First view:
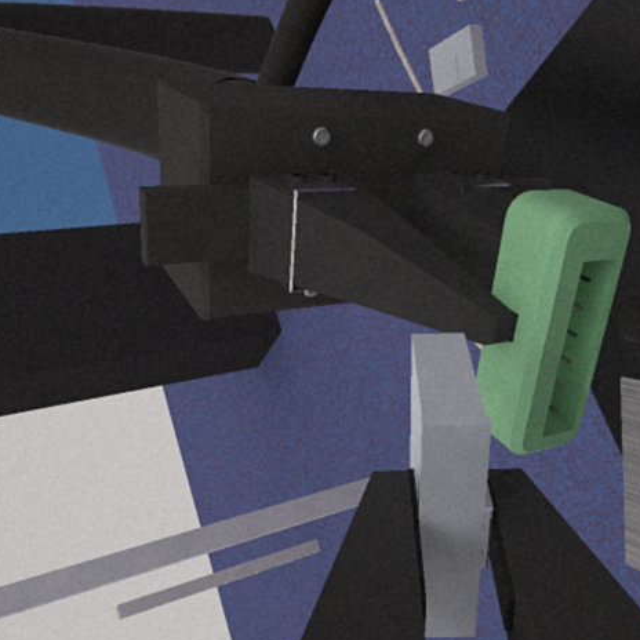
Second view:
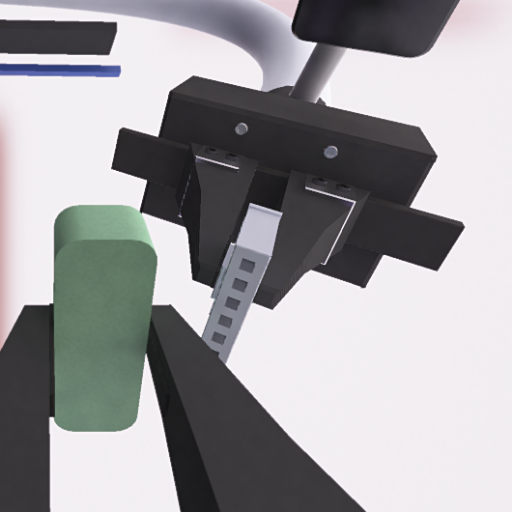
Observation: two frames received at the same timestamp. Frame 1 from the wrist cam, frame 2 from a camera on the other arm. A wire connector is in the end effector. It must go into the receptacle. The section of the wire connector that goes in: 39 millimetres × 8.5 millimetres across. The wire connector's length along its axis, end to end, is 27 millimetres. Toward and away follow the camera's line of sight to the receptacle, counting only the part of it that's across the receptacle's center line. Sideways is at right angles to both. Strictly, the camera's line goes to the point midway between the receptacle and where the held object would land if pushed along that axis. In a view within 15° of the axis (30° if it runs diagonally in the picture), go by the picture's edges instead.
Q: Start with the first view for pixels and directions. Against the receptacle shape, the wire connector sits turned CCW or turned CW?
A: CCW
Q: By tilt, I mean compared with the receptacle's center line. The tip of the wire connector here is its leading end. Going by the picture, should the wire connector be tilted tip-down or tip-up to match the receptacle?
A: tip-down
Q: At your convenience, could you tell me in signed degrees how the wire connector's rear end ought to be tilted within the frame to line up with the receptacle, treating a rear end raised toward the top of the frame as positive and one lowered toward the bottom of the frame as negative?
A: +19°
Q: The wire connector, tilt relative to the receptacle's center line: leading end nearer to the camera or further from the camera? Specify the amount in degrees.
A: 21° further
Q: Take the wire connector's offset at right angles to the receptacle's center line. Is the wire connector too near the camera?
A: Yes
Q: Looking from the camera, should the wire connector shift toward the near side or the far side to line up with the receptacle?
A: Far side
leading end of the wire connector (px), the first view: [434, 430]
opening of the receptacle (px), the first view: [577, 352]
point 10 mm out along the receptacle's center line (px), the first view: [613, 374]
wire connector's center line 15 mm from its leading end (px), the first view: [442, 486]
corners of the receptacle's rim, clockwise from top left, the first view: [583, 261], [617, 258], [573, 429], [541, 437]
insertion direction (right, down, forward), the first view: [-0.47, -0.42, 0.78]
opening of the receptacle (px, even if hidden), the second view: [86, 308]
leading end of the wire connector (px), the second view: [228, 312]
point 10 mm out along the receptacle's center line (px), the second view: [83, 283]
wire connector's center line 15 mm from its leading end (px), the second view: [237, 284]
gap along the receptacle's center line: 6 mm
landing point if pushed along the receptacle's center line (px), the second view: [237, 329]
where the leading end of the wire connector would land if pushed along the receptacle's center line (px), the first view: [415, 412]
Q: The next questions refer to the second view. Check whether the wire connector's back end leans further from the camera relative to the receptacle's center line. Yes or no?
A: yes
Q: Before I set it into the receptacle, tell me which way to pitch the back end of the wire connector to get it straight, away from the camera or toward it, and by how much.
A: Toward the camera by 13°
